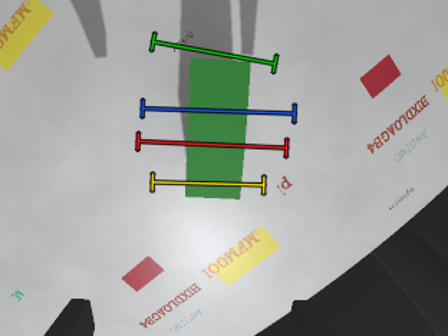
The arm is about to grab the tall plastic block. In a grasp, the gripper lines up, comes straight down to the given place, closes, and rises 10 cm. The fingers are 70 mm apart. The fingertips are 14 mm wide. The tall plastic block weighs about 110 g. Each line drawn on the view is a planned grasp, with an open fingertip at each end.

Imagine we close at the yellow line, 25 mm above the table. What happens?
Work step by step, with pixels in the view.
Open fingertips: (152, 182) and (263, 185)
Way in: clear.
The fingers overlap it by 44 mm from their tips.
Width at the pads: 27 mm
Once gripped, the pads press on it head-on.
Weight: about 110 g
Center of mass: (212, 121), 34 mm horizontally from the middle of where it's gripped
The pads can hold that.
Answer: It's held firmly, and lifts cleanly.
